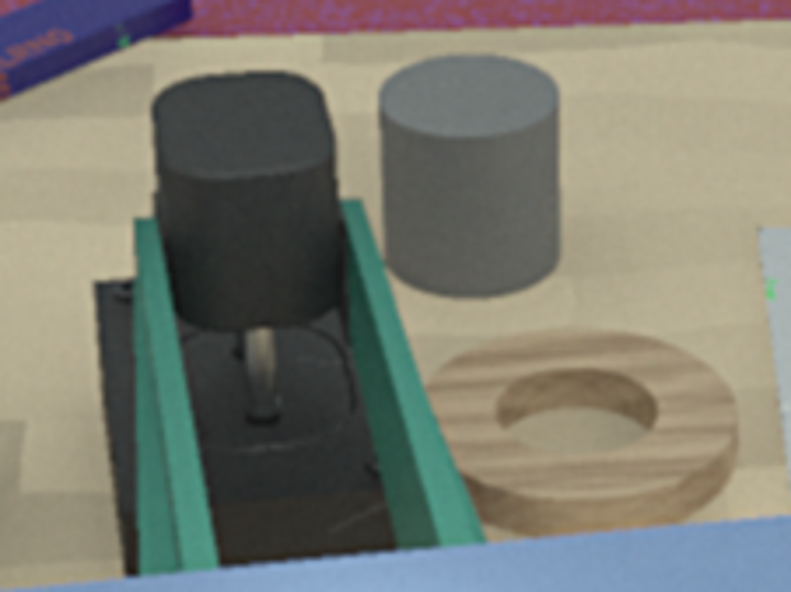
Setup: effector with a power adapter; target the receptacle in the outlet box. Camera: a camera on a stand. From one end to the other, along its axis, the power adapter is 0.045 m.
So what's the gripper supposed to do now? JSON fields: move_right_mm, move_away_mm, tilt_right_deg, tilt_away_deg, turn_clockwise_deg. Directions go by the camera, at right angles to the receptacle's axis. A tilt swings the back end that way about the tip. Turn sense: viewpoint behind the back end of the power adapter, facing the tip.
{"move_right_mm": -0.2, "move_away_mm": -0.3, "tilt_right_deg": 0, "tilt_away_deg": 0, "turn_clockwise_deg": 0}

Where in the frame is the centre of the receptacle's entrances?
[255, 384]

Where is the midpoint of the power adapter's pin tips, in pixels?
[256, 379]

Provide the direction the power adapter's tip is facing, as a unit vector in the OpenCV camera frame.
[0.06, 0.90, 0.44]

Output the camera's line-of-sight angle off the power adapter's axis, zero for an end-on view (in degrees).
58.2

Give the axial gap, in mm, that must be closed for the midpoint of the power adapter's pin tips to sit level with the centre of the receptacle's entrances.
1 mm

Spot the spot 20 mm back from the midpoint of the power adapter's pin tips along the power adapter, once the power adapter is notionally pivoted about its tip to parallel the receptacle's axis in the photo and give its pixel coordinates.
[250, 264]

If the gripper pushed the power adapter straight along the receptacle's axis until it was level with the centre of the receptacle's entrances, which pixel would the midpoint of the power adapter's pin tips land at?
[256, 383]

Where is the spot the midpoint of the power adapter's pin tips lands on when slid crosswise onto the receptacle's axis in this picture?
[255, 380]
